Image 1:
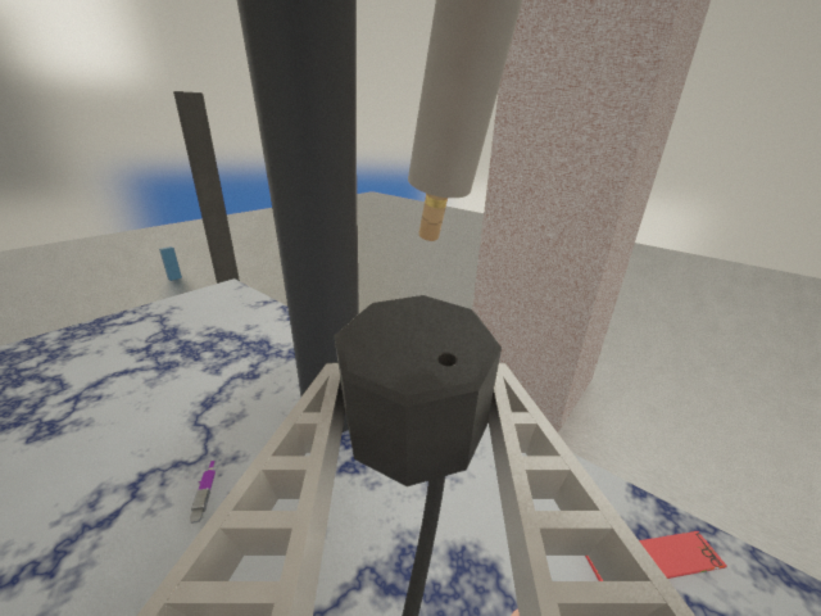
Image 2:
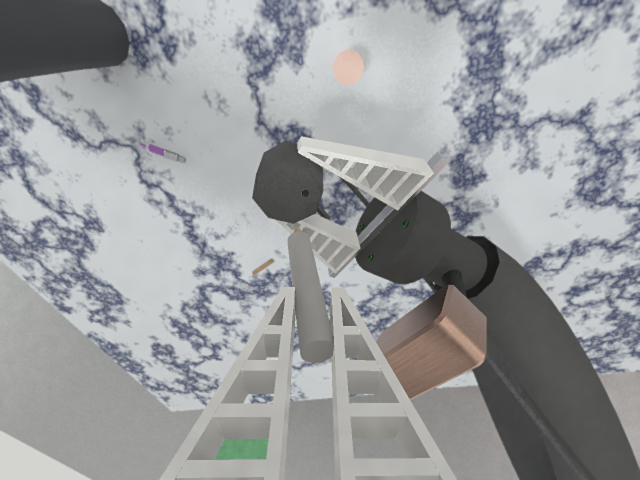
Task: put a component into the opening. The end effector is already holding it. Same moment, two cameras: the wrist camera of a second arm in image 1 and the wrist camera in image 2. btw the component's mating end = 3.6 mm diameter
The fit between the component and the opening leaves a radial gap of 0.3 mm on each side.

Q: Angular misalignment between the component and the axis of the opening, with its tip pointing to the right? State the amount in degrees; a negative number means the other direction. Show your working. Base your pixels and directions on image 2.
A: Tip at (296, 230)
50 mm back along its center line: (310, 309)
If it were straight, that would be at (288, 319)
The difference has a component of 21.1 px to the right
At about 3.01 px/mm, that's 21.1 / 3.01 = 7.0 mm
Its back end leans asin(7.0 / 50) = 8° that way, so its tip points to the left
=> -8

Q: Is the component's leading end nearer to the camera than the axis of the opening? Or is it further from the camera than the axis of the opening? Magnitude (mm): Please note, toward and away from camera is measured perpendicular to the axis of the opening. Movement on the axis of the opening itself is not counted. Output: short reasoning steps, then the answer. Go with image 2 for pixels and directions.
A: Image 2: tip at (296, 230), opening at (305, 193)
Image 1: tip at (428, 236), opening at (447, 359)
Let g be the gap along the axis, d the offset away from image 2's camera, and s the offset to the right in image 2
s ≈ -2.8 mm
In image 2 it looks 17.2 mm out along the axis: 0.5 g + 0.87 d + 0.02 s = 17.2
In image 1 it looks 20.7 mm out along the axis: 0.75 g - 0.37 d - 0.55 s = 20.7
Solving: g = 27.5 mm, d = 4.0 mm
=> Further, 4.0 mm

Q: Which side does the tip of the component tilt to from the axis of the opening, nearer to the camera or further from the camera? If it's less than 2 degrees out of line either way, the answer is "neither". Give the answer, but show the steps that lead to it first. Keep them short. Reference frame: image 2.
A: If it were straight, the component would be seen about 37° from end-on
It's seen about 32° from end-on
Its back end leans 37 - 32 = 5° nearer to the camera, so its tip points further from the camera
=> Further

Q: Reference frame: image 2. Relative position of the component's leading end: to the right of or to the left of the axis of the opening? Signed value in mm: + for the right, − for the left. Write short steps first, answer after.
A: Tip at (296, 230), opening at (305, 193)
Gap along the axis ≈ 27.6 mm
Pushed straight in, it lands at (299, 199)
Its miss has a component of 5.3 px to the left
Scale that way ≈ 1.87 px/mm
Offset = 5.3 / 1.87 = 2.8 mm
=> -2.8
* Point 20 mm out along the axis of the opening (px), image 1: (453, 277)
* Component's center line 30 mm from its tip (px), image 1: (474, 18)
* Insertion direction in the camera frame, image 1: [-0.01, 0.82, 0.57]
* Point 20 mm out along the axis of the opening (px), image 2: (304, 214)
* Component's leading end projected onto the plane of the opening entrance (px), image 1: (424, 356)

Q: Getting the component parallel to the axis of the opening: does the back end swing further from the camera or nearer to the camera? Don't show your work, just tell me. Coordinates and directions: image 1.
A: Further

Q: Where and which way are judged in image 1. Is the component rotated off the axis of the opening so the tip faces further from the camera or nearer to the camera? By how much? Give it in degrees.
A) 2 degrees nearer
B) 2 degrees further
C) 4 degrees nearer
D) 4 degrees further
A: D
